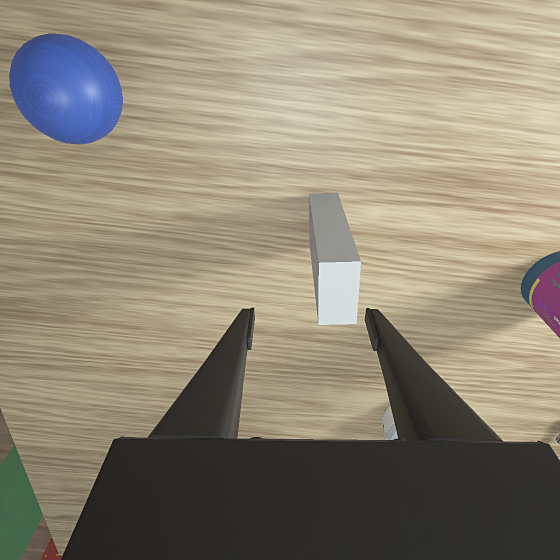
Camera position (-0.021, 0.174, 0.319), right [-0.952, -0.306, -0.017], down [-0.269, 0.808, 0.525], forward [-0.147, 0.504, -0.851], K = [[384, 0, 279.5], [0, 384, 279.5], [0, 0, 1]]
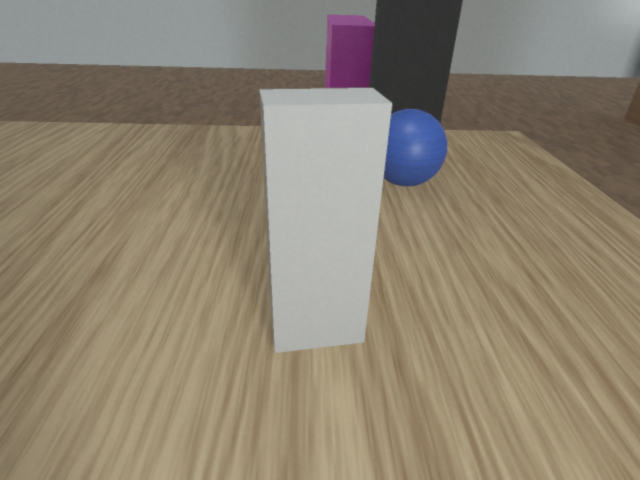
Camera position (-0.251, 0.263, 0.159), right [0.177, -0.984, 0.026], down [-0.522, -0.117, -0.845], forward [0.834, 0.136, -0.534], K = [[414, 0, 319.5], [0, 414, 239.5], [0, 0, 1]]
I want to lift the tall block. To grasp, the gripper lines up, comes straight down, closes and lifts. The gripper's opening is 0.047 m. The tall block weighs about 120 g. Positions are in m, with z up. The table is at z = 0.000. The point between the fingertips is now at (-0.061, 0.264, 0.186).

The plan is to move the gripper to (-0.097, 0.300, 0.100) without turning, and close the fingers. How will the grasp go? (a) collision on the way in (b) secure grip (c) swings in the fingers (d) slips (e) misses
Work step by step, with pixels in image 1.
Open fingertips: (300, 291) and (369, 291)
Their height above the table: 0.100 m
Way in: clear.
The fingers overlap it by 0.021 m from their tips.
Width at the pads: 0.024 m
Once gripped, the pads press on it head-on.
Weight: about 120 g
Center of mass: (329, 249), 0.012 m horizontally from the middle of where it's gripped
The pads can hold that.
Answer: b

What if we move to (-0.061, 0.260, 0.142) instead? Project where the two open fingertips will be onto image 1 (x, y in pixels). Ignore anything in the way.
(262, 256) and (353, 256)

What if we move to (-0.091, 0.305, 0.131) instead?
(289, 322) and (366, 323)

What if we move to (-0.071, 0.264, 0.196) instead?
(275, 333) and (390, 334)

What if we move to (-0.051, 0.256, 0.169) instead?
(240, 270) and (345, 270)
